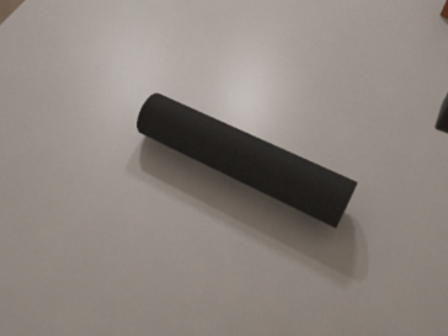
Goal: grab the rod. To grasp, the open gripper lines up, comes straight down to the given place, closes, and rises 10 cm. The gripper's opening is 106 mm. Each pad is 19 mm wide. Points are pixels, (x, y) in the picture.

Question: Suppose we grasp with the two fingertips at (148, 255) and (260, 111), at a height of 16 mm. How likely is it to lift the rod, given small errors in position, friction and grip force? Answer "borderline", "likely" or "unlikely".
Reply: borderline
